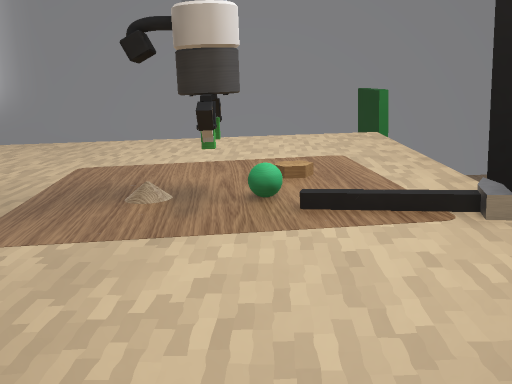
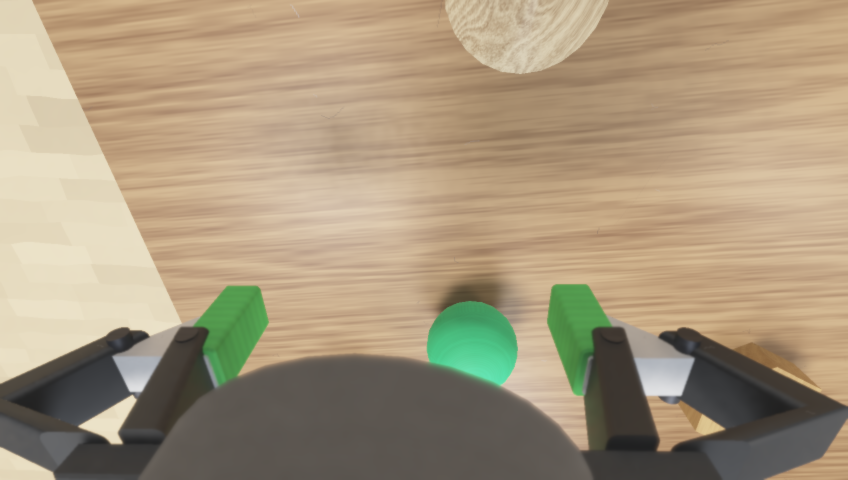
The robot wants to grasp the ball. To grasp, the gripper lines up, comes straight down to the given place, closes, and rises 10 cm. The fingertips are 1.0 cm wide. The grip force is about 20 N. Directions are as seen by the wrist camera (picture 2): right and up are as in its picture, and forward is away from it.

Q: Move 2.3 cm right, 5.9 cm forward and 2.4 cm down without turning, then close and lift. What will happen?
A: It's held firmly, and lifts cleanly.
